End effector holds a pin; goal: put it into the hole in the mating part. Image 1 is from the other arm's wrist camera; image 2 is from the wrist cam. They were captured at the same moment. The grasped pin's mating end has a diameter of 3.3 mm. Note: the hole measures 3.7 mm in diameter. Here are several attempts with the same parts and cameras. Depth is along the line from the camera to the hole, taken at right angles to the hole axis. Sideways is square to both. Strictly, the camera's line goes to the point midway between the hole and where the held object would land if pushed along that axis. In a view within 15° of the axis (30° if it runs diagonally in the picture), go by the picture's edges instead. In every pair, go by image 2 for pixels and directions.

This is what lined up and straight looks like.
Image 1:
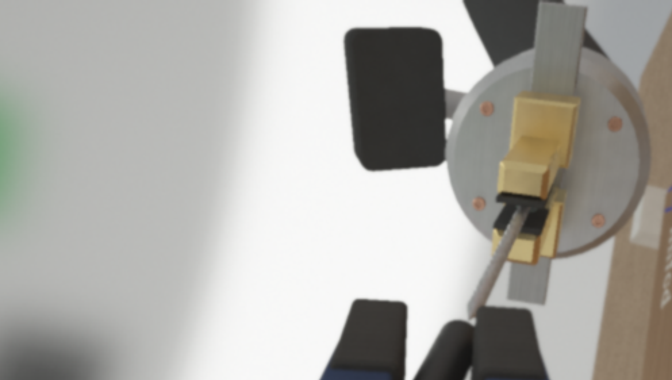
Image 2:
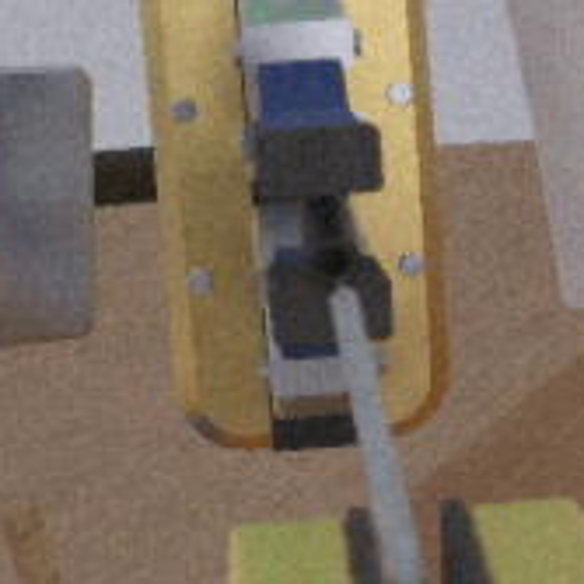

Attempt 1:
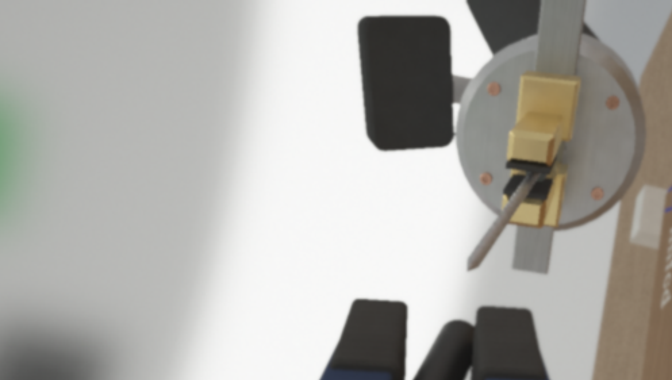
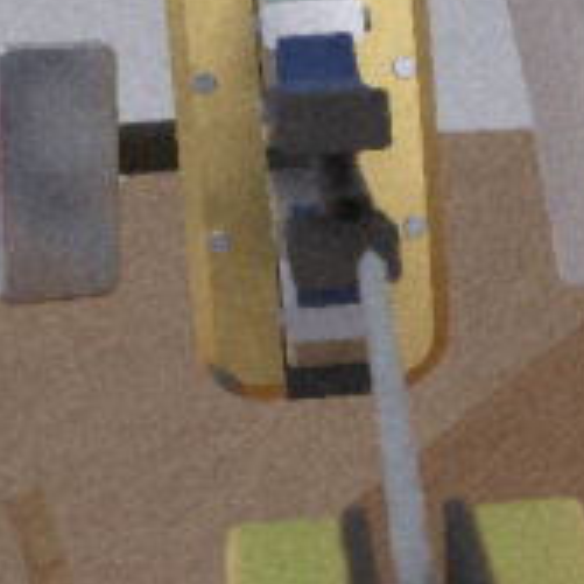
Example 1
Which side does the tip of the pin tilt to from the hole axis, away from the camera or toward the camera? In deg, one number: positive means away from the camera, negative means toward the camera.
-3
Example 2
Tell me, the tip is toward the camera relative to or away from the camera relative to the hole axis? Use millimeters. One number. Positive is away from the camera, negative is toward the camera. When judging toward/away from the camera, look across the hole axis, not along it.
-5.1
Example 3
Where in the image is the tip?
(369, 251)
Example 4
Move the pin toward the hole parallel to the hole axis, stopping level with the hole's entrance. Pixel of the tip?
(347, 180)

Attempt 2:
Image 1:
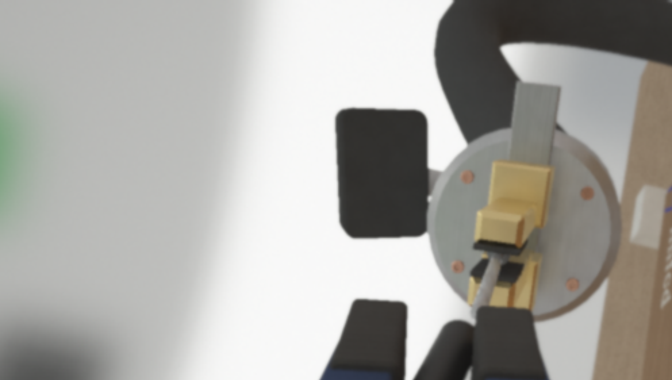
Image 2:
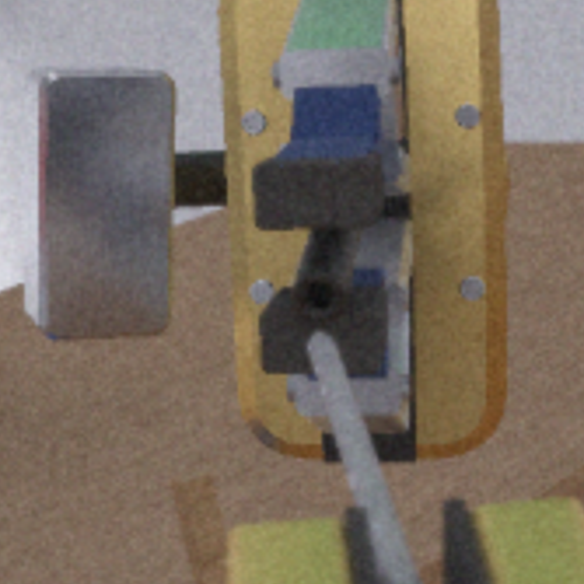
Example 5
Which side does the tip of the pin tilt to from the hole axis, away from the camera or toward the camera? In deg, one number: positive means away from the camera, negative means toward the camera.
9
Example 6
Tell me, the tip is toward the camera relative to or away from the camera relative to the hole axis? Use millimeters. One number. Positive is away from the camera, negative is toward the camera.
0.8
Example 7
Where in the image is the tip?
(317, 334)
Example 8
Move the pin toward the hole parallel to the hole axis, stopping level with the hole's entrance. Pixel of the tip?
(323, 306)

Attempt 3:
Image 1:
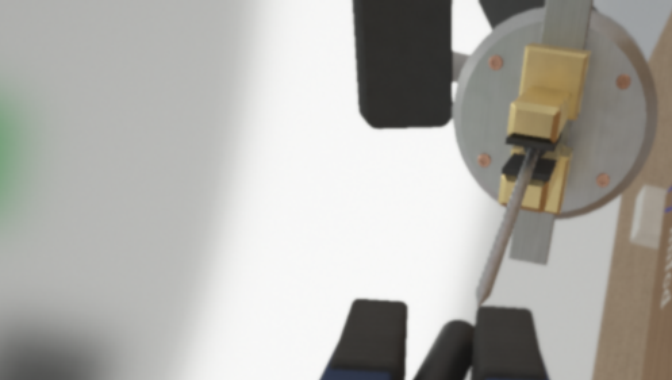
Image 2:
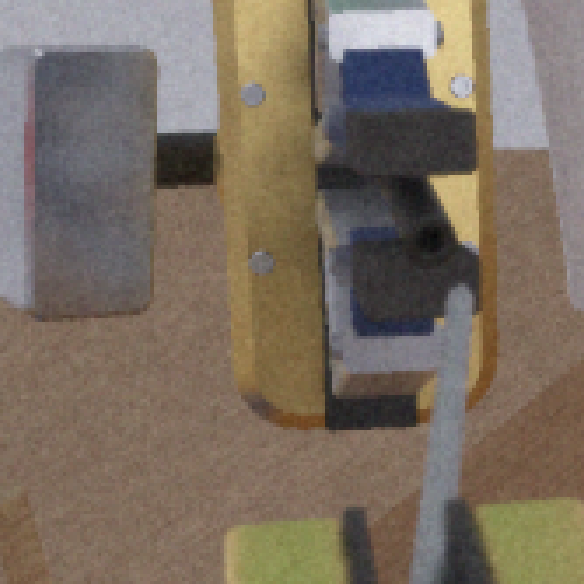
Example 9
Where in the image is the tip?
(461, 285)
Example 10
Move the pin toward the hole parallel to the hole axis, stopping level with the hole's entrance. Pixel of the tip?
(441, 242)

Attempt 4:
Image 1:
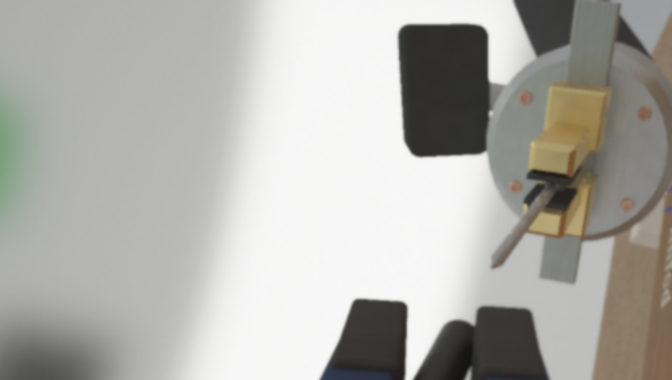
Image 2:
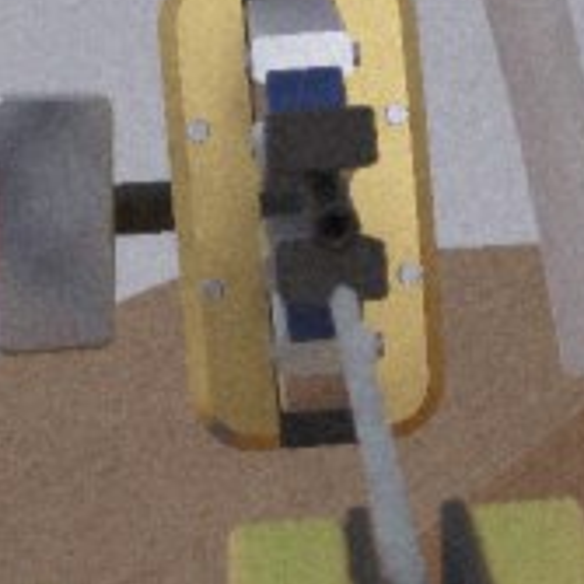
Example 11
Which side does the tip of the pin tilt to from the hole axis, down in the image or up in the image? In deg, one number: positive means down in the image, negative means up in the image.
-5
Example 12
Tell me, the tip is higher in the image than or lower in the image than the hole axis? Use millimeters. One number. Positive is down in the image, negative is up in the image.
0.1
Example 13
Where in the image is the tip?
(340, 286)
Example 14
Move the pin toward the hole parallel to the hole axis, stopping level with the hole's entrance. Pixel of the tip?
(323, 229)

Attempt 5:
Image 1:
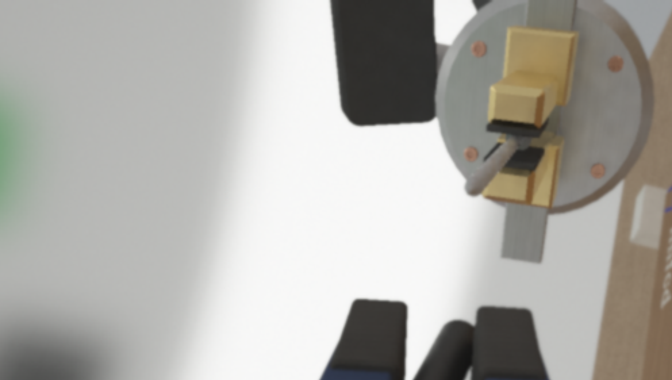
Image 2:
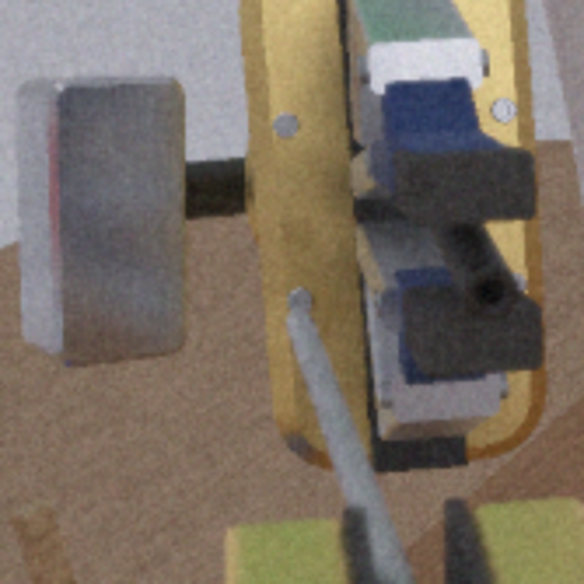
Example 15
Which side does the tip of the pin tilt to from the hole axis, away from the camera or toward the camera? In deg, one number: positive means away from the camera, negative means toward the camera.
1
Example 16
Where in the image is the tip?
(294, 308)
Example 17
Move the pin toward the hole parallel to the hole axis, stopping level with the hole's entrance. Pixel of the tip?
(293, 305)
